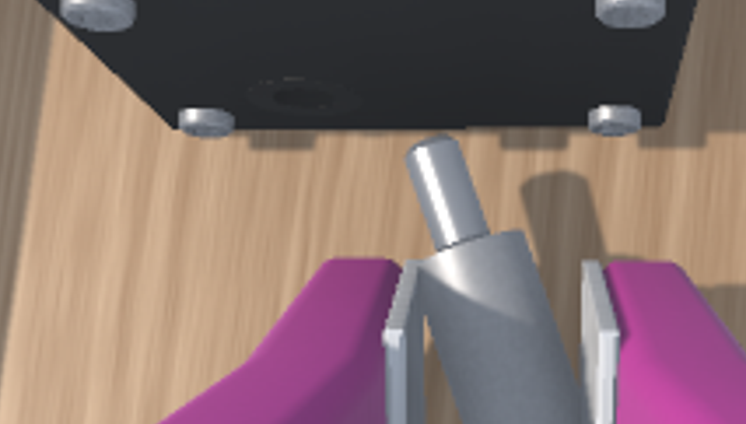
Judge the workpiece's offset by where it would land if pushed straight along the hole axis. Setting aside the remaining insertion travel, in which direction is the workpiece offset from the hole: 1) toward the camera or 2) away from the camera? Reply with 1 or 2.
1
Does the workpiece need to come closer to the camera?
No.
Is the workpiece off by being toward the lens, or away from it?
Toward the lens, 2.4 mm.
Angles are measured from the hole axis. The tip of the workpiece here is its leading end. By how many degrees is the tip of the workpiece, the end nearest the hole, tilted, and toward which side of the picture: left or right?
20.0° to the left
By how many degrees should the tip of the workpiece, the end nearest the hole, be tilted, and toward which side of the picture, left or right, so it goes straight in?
20.0° to the right
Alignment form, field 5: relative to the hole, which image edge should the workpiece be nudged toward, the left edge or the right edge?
Left edge
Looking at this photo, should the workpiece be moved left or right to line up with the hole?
It should be moved left.
